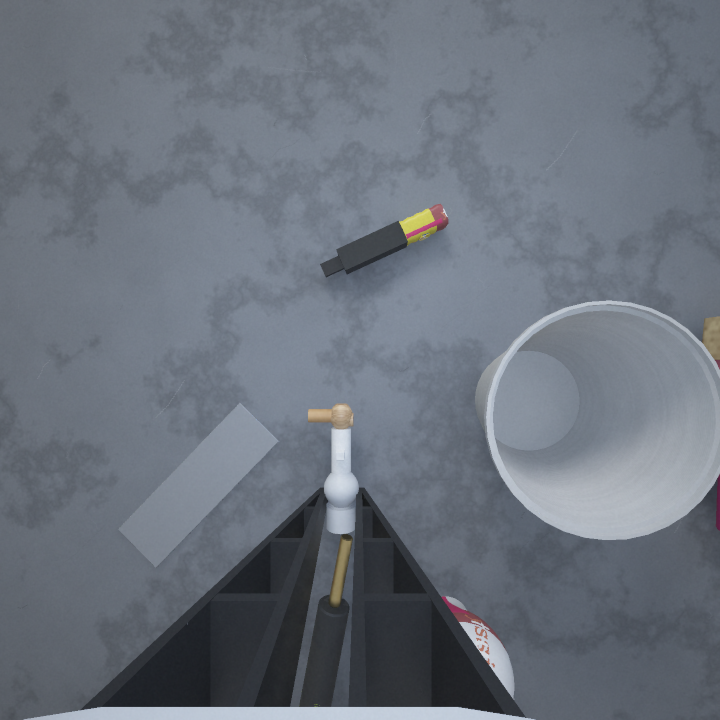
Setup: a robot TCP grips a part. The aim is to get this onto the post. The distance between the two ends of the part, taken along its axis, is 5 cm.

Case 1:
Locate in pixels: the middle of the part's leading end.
[341, 527]
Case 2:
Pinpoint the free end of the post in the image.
[346, 536]
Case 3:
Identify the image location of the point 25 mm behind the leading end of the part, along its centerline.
[341, 465]
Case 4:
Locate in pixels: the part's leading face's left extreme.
[326, 527]
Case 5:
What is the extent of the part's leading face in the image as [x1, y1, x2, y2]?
[326, 520, 356, 534]
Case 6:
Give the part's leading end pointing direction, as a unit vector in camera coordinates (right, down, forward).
[0.00, 1.00, 0.00]
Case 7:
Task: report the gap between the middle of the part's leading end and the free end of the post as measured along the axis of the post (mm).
3.1
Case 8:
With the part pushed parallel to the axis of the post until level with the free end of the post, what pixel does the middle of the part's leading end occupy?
[339, 534]
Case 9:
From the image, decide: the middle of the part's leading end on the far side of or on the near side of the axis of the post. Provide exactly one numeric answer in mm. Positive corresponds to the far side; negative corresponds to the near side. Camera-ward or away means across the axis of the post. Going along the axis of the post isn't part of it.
0.3
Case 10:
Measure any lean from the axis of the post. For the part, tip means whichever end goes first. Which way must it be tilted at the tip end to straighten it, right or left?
left
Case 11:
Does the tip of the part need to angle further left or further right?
Further left
